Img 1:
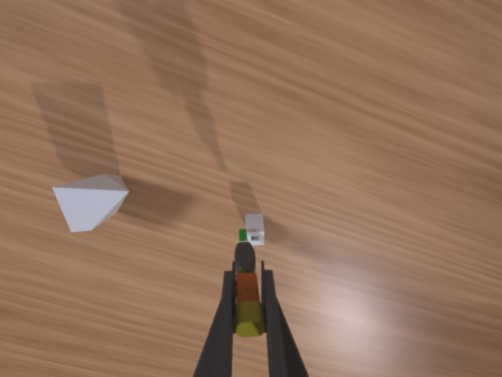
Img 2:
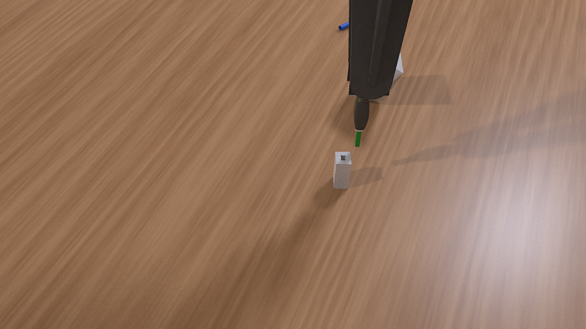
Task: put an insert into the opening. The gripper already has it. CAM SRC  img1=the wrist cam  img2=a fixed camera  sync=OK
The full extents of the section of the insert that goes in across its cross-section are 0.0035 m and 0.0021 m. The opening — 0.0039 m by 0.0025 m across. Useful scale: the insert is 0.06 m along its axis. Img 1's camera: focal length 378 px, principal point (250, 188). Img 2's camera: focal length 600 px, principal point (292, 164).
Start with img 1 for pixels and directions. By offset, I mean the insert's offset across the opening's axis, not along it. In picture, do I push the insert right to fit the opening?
Yes
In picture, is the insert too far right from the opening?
No
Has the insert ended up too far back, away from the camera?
No
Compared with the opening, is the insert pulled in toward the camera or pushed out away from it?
Pulled in
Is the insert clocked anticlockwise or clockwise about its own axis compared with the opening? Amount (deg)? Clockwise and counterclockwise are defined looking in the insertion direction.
Hard to tell from this view: somewhere between 18 degrees clockwise and 16 degrees anticlockwise. I'd look again from closer, or from another side.
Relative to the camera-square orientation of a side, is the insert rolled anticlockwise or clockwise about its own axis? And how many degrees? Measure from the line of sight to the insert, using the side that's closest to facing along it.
Hard to tell from this view: probably between 15 degrees clockwise and 23 degrees anticlockwise. A closer look or another angle would help.
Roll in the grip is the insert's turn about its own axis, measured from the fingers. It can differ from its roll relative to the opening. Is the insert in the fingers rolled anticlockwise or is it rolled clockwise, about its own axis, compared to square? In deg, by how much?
Hard to tell from this view: somewhere between 14 degrees clockwise and 20 degrees anticlockwise. A closer look or another angle would help.
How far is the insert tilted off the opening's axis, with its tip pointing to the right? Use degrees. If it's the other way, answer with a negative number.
-3
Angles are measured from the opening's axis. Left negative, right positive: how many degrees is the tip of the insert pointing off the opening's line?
-3°
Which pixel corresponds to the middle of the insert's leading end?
(242, 230)
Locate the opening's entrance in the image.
(254, 238)
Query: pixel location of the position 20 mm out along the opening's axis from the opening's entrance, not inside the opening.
(256, 263)
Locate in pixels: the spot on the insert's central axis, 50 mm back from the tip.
(248, 306)
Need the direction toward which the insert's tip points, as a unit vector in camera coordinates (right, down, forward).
[-0.06, -0.43, 0.90]
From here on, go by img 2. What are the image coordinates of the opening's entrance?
(343, 157)
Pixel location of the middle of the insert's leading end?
(357, 144)
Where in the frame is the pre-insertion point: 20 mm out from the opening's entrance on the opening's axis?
(346, 127)
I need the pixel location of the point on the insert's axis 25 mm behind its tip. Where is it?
(362, 107)
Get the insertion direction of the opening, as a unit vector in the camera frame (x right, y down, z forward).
[-0.02, 0.72, 0.69]
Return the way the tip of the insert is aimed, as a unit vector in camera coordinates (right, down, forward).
[-0.02, 0.69, 0.73]
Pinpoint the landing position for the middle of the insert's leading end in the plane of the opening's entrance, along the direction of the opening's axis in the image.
(356, 150)
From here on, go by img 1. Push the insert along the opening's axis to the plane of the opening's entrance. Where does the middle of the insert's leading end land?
(242, 226)
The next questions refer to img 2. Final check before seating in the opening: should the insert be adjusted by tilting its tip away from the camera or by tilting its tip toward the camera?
It should be adjusted by tilting its tip 3° toward the camera.
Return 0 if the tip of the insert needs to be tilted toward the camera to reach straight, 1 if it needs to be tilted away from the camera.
0
